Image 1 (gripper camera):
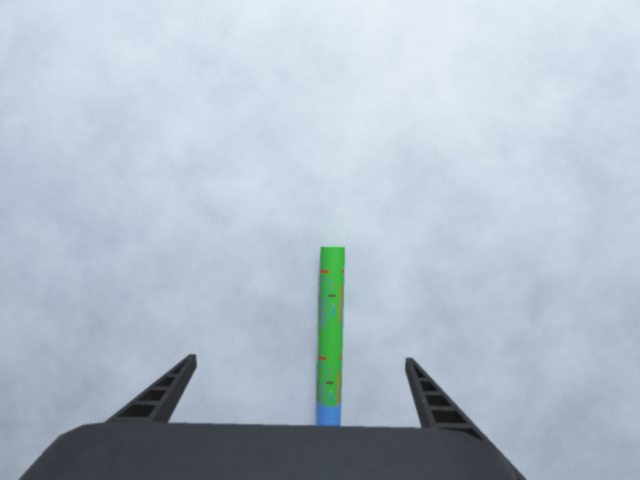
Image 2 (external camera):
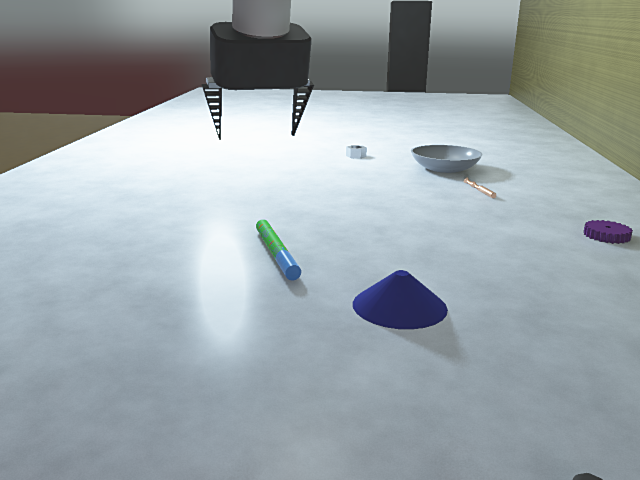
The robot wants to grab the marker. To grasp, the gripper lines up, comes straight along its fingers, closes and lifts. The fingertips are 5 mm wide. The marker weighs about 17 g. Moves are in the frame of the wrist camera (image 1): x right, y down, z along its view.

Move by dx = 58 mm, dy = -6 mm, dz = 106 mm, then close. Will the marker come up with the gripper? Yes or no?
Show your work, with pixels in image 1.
Open fingertips: (341, 298) and (460, 300)
Their height above the table: 13 mm
Way in: a finger hits the marker at (337, 303).
Answer: No

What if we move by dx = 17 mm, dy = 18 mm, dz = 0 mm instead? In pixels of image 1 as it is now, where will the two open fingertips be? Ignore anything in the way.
(242, 409) and (451, 413)

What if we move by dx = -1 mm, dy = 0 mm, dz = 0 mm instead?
(194, 360) and (402, 363)

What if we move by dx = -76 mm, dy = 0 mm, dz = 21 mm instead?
(29, 344) and (208, 347)

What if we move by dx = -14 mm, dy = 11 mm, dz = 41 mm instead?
(194, 356) and (356, 358)

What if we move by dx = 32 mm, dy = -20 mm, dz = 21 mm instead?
(290, 295) and (472, 297)

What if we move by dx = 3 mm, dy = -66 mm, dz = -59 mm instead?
(122, 132) and (480, 132)

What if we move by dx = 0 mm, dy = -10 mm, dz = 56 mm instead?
(231, 306) and (380, 308)

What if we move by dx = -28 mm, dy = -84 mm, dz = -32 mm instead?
(62, 95) and (329, 95)
